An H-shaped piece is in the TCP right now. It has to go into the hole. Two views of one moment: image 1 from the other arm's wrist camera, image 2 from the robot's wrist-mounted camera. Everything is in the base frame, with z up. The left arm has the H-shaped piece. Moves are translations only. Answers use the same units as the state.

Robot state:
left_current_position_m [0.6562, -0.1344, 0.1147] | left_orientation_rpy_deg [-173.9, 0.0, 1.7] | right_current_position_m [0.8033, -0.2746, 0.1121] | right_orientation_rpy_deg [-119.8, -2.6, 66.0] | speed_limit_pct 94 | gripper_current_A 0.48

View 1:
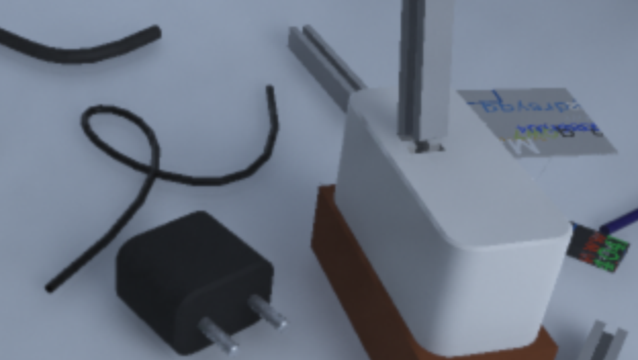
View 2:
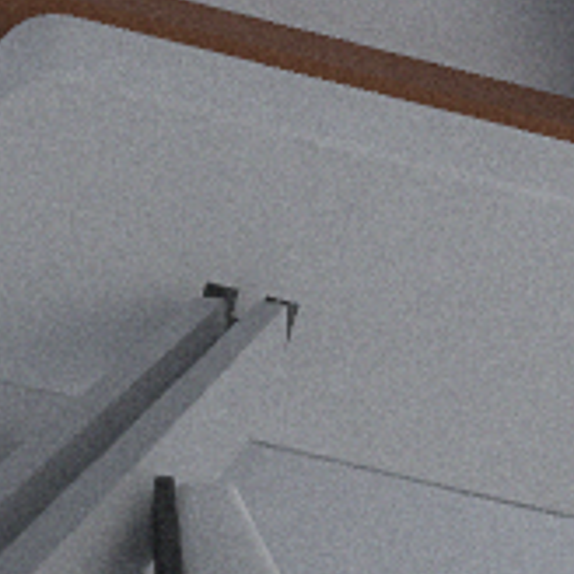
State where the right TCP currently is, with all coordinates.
[0.8033, -0.2746, 0.1121]
